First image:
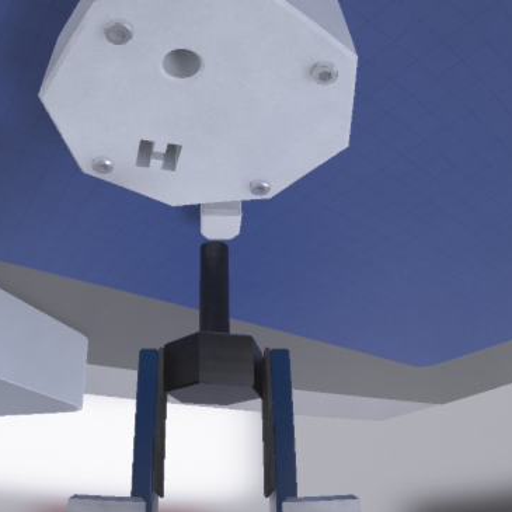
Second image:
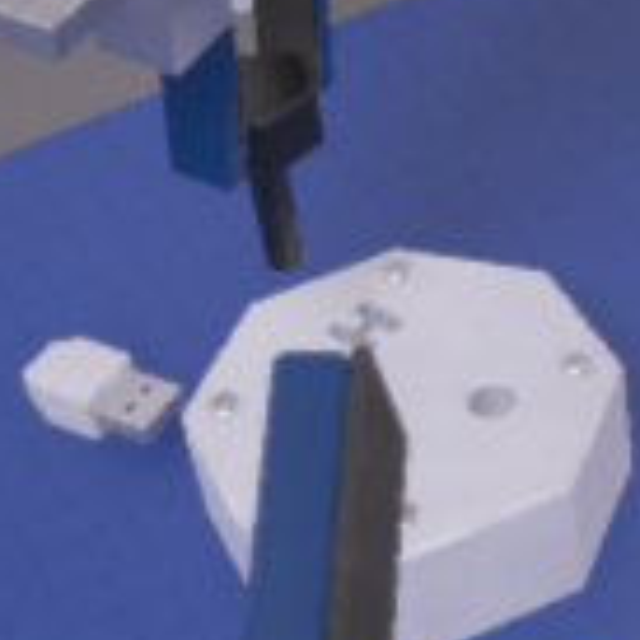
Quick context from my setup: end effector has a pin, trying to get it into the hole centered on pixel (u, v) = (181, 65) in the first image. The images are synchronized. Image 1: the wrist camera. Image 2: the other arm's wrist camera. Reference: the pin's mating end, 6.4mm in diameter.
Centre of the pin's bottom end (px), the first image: [214, 248]
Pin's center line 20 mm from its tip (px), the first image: [214, 331]
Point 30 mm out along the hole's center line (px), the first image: [175, 176]
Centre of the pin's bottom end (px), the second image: [285, 258]
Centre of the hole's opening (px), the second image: [491, 397]
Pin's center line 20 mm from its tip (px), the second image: [264, 158]
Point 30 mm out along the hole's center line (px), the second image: [472, 257]
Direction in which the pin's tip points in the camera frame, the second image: [0.03, 0.75, 0.66]
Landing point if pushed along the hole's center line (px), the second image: [311, 375]
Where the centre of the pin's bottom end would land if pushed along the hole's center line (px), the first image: [213, 161]
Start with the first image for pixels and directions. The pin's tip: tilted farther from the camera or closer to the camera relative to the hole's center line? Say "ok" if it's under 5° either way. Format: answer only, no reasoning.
ok
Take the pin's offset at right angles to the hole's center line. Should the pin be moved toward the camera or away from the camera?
toward the camera
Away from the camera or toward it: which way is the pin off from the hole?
away
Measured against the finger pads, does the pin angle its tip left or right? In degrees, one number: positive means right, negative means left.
0
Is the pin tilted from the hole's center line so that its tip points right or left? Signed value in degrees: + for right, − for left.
0
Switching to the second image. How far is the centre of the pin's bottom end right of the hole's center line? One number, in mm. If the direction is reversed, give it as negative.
-29
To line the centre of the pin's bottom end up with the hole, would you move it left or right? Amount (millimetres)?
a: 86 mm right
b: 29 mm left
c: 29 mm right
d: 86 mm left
c
